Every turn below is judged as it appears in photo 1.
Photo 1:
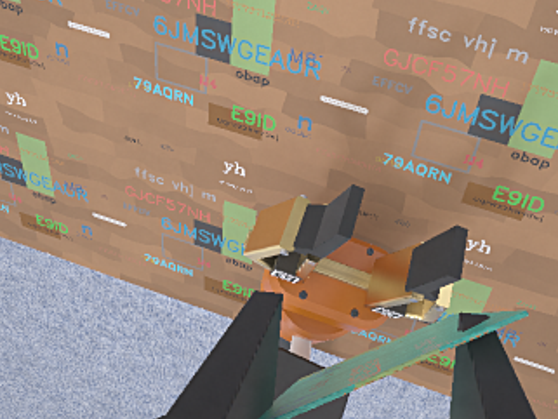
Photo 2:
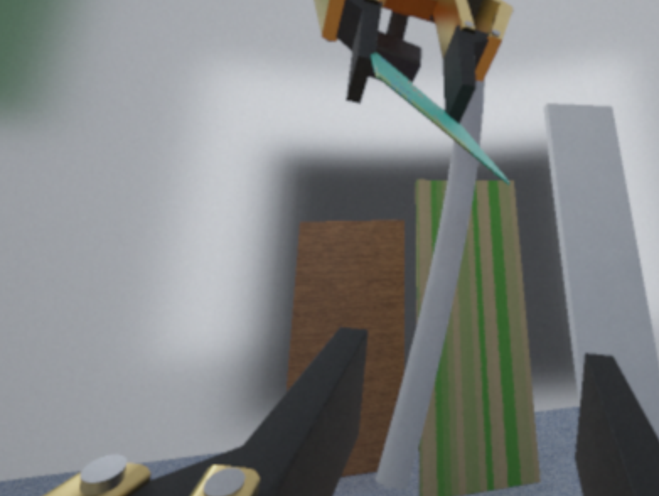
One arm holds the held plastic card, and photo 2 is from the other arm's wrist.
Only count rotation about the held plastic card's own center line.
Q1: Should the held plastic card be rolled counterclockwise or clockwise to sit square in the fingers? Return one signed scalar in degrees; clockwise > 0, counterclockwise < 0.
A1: 25
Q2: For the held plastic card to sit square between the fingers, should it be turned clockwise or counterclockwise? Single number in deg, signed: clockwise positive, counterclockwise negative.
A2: 25
